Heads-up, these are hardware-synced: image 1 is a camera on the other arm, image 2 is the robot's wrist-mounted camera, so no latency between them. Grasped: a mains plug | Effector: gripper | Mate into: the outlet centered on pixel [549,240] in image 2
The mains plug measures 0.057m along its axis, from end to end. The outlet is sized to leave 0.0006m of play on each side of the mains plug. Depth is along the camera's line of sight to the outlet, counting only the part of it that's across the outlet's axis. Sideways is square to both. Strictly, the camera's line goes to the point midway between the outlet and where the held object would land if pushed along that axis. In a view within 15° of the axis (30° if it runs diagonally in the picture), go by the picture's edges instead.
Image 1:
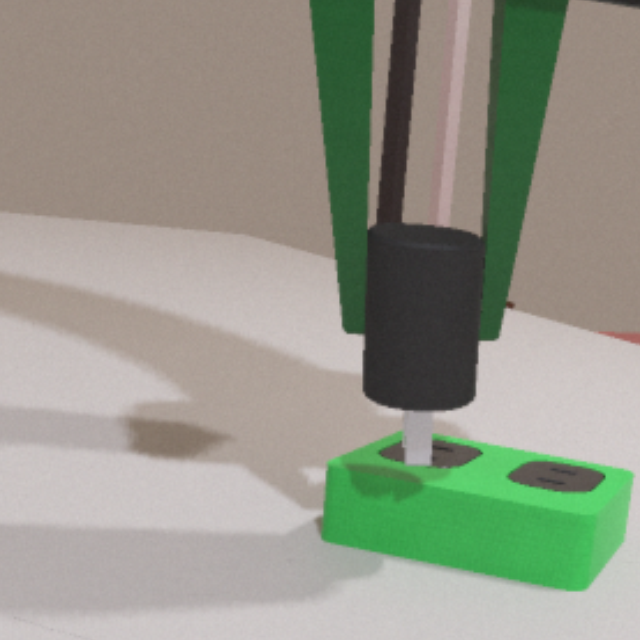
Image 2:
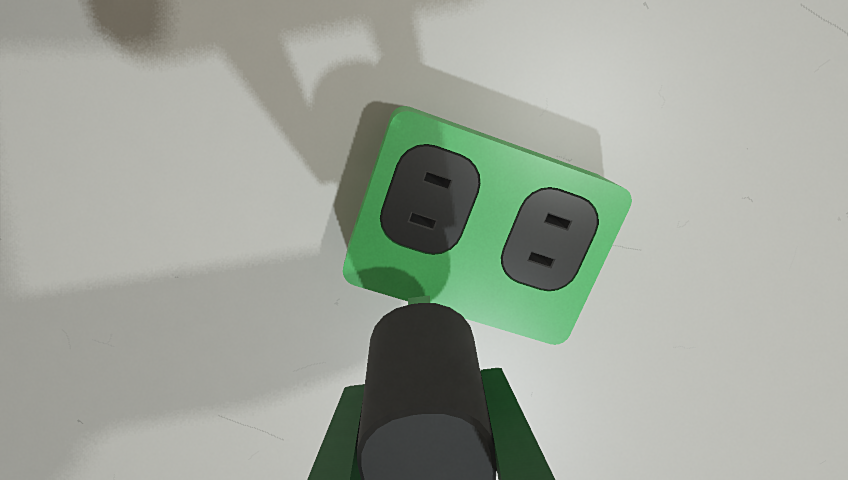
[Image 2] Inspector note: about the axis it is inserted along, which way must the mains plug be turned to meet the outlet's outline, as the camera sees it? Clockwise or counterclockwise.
clockwise
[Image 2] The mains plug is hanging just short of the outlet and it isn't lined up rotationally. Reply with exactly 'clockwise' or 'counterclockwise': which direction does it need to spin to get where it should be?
clockwise
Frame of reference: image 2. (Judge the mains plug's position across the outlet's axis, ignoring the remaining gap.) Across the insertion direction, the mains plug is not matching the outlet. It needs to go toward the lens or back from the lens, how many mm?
Toward the lens, 2.4 mm.
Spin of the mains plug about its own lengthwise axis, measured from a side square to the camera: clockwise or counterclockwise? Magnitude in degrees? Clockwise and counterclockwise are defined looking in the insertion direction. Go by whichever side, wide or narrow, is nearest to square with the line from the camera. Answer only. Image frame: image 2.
counterclockwise, 6 deg
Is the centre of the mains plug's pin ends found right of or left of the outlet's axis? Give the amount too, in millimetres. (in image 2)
left, 43.7 mm
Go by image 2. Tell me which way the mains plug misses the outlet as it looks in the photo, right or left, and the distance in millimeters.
Left, 43.7 millimeters
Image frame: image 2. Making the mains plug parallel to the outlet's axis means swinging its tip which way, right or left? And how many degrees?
left, 5 deg
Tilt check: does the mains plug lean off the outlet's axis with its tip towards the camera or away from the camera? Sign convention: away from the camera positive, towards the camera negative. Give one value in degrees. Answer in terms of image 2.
-5
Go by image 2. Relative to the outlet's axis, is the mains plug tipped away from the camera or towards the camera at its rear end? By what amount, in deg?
away, 5 deg
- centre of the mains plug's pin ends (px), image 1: [416, 456]
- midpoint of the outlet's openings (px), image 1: [557, 476]
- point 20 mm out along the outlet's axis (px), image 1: [566, 408]
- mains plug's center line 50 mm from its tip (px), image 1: [425, 264]
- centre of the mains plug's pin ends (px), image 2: [422, 316]
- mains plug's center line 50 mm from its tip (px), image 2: [426, 442]
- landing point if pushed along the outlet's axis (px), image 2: [420, 306]
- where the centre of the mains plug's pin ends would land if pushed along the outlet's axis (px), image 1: [413, 482]
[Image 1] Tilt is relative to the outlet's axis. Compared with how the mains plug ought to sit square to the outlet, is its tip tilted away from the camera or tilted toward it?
Away from the camera
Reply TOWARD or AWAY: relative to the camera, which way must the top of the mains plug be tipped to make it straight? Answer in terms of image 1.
AWAY
